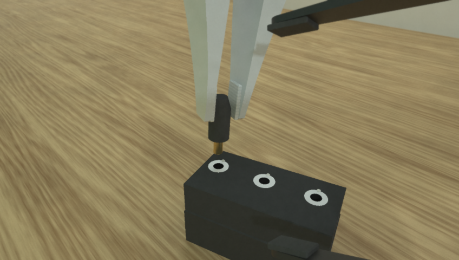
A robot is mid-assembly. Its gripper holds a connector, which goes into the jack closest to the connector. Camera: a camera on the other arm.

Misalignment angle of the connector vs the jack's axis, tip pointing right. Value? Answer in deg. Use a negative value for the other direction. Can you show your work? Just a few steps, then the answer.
Tip at (217, 153)
30 mm back along its center line: (220, 107)
If it were straight, that would be at (217, 107)
The difference has a component of 2.1 px right
At about 1.83 px/mm, that's 2.1 / 1.83 = 1.1 mm
Its back end leans asin(1.1 / 30) = 2° that way, so its tip points left
So: -2

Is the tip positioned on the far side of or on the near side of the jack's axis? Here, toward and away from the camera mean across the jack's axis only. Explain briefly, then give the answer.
Tip at (217, 153), jack at (218, 166)
Gap along the axis ≈ 6.5 mm
Pushed straight in, it lands at (217, 162)
Its miss has a component of 4.0 px to the far side
Scale that way ≈ 0.99 px/mm
Offset = 4.0 / 0.99 = 4.0 mm
So: far side
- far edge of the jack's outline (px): (218, 163)
